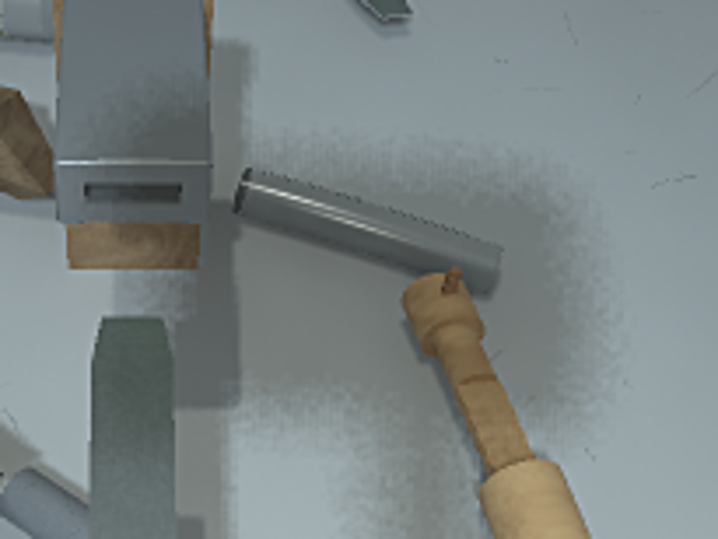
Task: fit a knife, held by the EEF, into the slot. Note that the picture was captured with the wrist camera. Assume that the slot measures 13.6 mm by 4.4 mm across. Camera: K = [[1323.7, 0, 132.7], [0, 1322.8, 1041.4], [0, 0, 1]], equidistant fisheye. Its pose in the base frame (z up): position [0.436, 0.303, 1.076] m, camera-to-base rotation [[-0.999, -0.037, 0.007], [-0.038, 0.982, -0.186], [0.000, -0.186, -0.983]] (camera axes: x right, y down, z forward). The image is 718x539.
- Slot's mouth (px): [133, 193]
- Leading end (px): [132, 317]
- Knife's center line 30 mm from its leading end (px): [132, 497]
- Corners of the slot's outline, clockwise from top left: [84, 183], [181, 183], [180, 204], [85, 204]
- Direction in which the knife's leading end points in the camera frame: [0.00, -0.98, 0.19]
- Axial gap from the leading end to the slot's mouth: 24.5 mm
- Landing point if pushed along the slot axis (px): [132, 197]

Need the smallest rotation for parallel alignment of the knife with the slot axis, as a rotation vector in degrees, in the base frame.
[0, 0, 0]

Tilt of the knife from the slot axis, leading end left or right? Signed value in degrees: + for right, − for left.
0.0

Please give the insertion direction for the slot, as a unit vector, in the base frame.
[0.04, -1.00, 0.00]

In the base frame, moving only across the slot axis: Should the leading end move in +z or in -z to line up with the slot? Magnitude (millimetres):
+z, 0.8 mm

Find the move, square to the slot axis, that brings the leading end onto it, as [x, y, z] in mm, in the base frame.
[-0.1, 0.0, 0.8]
